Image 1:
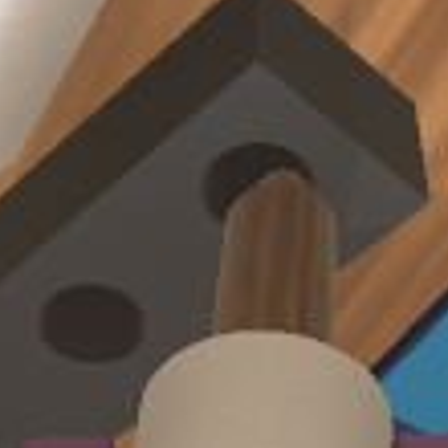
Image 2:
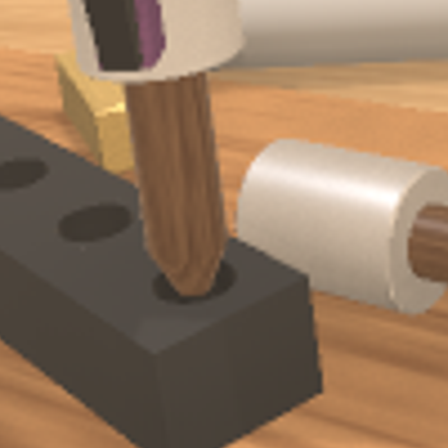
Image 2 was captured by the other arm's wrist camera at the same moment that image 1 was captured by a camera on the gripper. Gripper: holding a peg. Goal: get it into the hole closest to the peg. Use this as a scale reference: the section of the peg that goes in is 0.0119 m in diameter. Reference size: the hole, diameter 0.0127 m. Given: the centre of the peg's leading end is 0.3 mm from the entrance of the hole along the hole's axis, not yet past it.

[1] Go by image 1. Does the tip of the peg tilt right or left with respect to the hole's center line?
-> right
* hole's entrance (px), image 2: (194, 280)
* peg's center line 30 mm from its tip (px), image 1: (269, 380)
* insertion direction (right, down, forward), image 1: [-0.02, -0.64, 0.77]
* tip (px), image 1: (284, 186)
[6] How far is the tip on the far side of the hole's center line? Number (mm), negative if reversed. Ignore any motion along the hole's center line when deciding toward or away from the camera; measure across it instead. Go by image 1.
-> -0.5
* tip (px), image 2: (194, 288)
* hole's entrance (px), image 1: (259, 189)
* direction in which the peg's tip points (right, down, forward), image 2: [0.13, 0.97, 0.19]
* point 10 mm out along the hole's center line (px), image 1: (260, 247)
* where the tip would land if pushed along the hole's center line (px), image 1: (284, 185)
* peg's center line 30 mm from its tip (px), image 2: (166, 90)
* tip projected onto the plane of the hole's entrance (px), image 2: (194, 290)
